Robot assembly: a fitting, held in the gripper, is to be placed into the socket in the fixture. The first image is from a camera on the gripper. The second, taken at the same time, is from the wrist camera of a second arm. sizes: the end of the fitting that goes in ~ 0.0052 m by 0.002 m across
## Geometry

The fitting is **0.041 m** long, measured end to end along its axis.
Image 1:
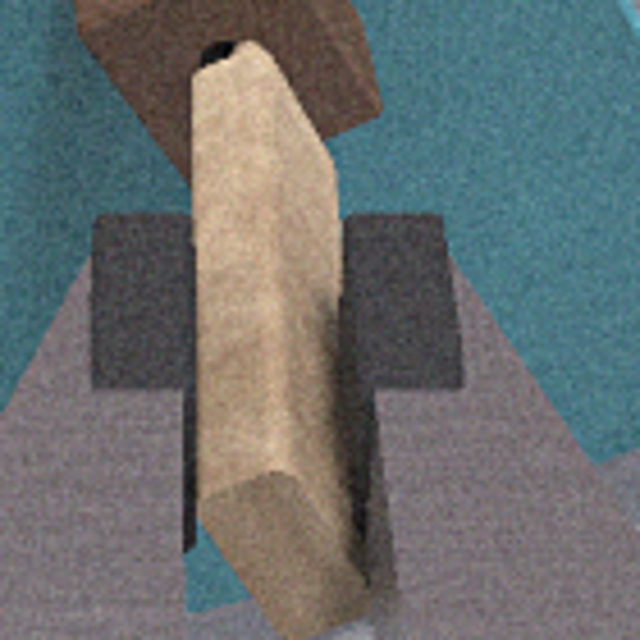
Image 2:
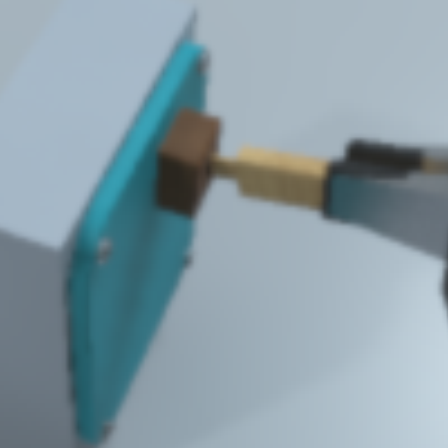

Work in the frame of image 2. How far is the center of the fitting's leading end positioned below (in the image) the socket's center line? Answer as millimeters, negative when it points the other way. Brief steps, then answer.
Tip at (214, 166), socket at (208, 170)
Gap along the axis ≈ 0.7 mm
Pushed straight in, it lands at (211, 165)
Its miss has a component of 5.6 px up in the image
Scale that way ≈ 5.35 px/mm
Offset = 5.6 / 5.35 = 1.0 mm
So: -1.0
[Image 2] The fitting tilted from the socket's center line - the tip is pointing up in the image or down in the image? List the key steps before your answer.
Tip at (214, 166)
20 mm back along its center line: (316, 184)
If it were straight, that would be at (316, 198)
The difference has a component of 13.3 px up in the image
At about 5.48 px/mm, that's 13.3 / 5.48 = 2.4 mm
Its tail end leans asin(2.4 / 20) = 7° that way, so its tip points down in the image
So: down
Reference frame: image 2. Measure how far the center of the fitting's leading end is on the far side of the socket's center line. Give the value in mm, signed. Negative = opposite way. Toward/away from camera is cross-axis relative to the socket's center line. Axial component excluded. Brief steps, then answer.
Image 2: tip at (214, 166), socket at (208, 170)
Image 1: tip at (260, 75), socket at (234, 76)
Let g be the gap along the axis, d the offset away from image 2's camera, and s the offset downward in image 2
s ≈ -1.0 mm
In image 2 it looks 0.9 mm out along the axis: 0.98 g + 0.18 d = 0.9
In image 1 it looks 1.5 mm across the axis (right is positive): 0.84 d - 0.54 s = 1.5
Solving: g = 0.7 mm, d = 1.1 mm
So: 1.1
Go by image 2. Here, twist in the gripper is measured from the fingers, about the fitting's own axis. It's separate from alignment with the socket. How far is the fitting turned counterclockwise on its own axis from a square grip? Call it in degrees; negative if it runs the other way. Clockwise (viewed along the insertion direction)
27
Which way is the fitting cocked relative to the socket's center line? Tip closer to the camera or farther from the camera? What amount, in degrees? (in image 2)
farther, 10°
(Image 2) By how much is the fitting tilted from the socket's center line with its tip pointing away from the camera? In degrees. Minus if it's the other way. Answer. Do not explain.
10
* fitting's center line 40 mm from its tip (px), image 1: (286, 543)
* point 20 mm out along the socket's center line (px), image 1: (281, 329)
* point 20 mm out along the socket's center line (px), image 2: (310, 202)
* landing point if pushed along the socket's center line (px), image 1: (259, 68)
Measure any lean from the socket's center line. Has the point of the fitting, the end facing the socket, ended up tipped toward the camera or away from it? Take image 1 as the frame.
Away from it
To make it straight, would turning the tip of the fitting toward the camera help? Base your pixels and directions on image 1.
Yes
